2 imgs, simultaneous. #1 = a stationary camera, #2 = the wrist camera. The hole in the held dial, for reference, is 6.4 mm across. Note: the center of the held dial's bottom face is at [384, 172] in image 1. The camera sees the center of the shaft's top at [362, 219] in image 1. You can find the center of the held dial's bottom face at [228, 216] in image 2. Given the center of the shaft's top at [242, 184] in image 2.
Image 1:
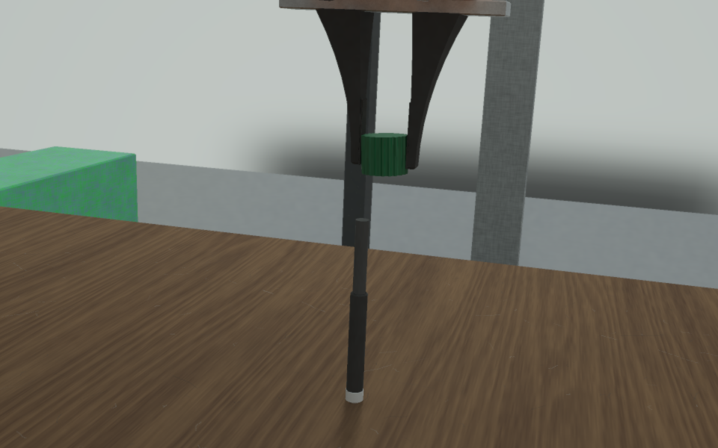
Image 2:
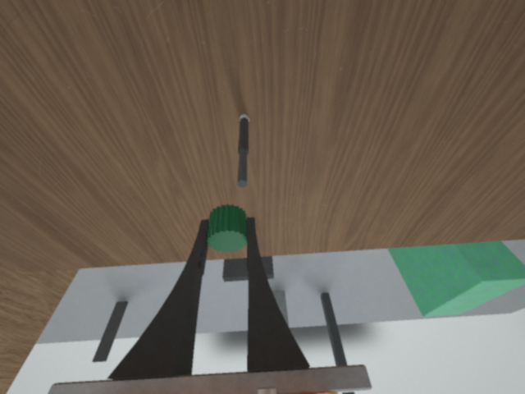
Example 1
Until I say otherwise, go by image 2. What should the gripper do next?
Tilt the held dial's tail end 3.3 degrees to the left, pivoting on its leading end. Move the held dial 7 mm to the right and 6 mm nearer to the camera. Then slide it straight on.
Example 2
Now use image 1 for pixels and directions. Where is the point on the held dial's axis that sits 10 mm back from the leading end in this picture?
[384, 150]
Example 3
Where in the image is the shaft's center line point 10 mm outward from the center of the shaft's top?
[363, 198]
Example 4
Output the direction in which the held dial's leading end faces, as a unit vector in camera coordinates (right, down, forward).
[0.01, 0.98, 0.21]
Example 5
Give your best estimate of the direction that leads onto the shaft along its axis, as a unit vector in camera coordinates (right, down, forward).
[-0.04, 0.97, 0.24]
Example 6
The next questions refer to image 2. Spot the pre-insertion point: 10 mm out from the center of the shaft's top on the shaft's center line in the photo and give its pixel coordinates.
[241, 195]
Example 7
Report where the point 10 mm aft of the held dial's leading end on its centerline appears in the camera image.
[227, 230]
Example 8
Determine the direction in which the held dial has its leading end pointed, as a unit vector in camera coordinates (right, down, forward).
[-0.10, -0.72, 0.68]
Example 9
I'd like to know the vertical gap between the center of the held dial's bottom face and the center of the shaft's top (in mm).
21
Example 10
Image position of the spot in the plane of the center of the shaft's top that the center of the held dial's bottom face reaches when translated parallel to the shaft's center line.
[230, 190]
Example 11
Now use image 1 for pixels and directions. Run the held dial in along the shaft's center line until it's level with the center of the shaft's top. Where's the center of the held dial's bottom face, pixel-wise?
[382, 219]
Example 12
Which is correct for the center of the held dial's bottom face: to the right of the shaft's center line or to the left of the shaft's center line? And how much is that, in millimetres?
9 mm right
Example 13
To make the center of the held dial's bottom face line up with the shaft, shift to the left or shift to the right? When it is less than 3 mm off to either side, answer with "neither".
left
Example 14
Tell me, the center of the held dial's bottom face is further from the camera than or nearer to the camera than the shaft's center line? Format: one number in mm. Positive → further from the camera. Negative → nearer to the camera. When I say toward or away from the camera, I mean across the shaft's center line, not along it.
+3
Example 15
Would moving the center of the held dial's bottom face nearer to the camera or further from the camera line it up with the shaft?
nearer
